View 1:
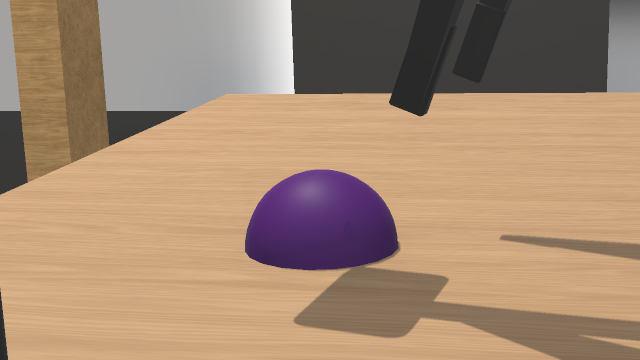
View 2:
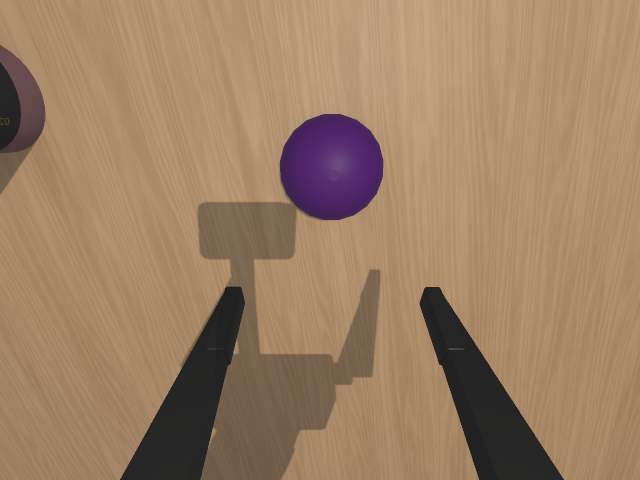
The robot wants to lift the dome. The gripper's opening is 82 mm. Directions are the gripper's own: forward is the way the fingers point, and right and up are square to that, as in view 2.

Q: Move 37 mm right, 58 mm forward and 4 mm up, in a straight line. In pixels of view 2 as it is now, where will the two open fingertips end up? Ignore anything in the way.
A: (323, 215) and (458, 215)

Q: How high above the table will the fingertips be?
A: 11 mm

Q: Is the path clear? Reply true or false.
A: false

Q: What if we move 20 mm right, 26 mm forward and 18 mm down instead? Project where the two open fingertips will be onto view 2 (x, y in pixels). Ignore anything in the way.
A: (292, 279) and (437, 279)

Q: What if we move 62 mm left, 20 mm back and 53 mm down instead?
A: (133, 391) and (291, 391)
